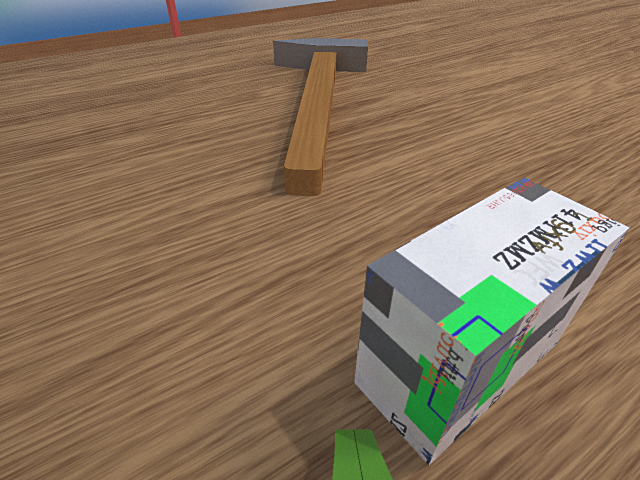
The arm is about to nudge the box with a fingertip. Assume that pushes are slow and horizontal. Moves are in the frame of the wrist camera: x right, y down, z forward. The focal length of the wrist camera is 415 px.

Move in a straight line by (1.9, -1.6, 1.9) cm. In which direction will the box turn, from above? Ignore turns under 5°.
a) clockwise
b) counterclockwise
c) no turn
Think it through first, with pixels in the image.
The push goes from (353, 436) to (403, 363).
In the image, it goes mostly up.
The center of mass is at (479, 312). Projected to the push's height, it's at (466, 344).
The push's line passes left of the center of mass.
Pushing up, left of the center of mass, turns it clockwise.
Answer: a

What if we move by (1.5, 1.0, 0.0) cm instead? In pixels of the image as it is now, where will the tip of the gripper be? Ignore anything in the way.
(404, 470)

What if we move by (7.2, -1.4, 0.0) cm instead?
(591, 391)
